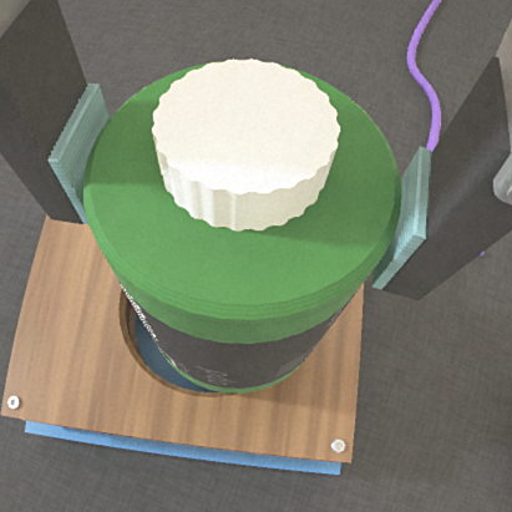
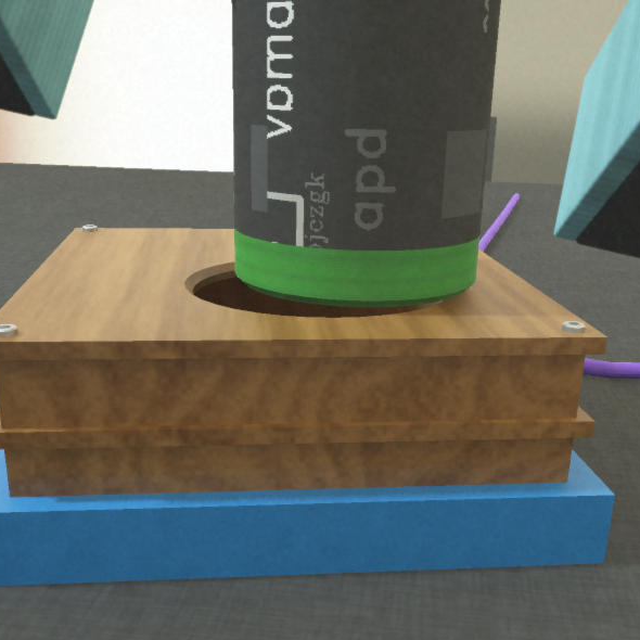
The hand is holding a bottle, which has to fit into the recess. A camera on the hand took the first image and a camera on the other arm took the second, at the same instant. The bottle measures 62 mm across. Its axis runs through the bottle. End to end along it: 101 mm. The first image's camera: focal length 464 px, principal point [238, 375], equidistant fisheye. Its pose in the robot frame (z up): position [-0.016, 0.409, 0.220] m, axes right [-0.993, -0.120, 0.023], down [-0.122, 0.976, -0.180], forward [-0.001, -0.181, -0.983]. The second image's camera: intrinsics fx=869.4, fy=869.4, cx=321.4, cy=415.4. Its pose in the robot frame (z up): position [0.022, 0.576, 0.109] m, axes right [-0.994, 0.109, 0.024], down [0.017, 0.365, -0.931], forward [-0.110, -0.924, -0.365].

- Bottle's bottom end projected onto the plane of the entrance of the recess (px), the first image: [235, 310]
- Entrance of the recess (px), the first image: [211, 303]
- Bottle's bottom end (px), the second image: [354, 279]
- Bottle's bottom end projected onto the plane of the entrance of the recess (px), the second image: [354, 284]
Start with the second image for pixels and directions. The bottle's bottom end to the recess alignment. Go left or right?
Left
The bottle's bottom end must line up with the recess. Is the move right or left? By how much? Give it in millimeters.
Left, 9.3 mm
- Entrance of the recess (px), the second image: [318, 282]
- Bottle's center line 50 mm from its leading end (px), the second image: [362, 72]
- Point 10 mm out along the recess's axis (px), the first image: [210, 293]
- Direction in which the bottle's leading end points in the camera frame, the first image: [-0.02, 0.18, 0.98]
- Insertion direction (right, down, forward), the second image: [-0.02, 0.93, 0.37]
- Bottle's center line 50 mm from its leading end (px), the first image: [239, 249]
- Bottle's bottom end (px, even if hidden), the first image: [235, 309]
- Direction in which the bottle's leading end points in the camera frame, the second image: [-0.02, 0.93, 0.37]
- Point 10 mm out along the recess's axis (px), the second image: [319, 244]
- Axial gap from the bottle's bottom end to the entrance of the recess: 1.3 mm
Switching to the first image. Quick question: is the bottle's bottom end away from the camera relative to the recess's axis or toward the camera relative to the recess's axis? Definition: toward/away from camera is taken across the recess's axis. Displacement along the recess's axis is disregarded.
Toward
